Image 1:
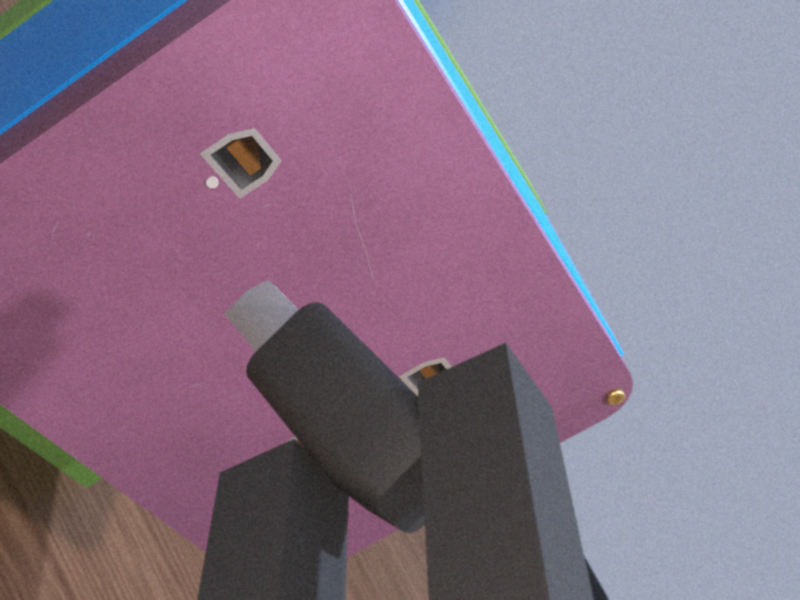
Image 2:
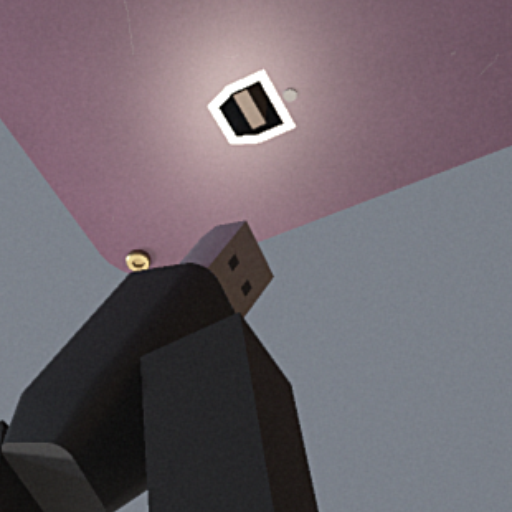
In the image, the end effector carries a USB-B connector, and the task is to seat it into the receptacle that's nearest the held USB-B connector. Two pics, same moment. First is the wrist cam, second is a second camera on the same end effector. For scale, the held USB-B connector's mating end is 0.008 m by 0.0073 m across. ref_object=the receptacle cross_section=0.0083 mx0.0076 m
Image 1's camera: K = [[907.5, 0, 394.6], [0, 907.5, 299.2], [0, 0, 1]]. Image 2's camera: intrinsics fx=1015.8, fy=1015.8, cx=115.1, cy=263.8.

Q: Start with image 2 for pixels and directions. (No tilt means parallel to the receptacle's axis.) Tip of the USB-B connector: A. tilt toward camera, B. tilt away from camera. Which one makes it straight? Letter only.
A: B

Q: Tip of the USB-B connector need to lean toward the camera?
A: No

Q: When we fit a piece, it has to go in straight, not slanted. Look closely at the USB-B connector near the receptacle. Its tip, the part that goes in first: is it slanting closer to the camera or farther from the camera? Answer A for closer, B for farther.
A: A

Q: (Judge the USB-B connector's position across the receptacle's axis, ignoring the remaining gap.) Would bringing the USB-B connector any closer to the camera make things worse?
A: Yes

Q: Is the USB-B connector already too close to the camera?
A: Yes

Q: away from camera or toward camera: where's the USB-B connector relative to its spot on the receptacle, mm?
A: toward camera, 2.6 mm

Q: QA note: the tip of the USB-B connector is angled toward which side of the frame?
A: Right

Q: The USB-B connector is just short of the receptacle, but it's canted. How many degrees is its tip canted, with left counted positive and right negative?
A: -24°
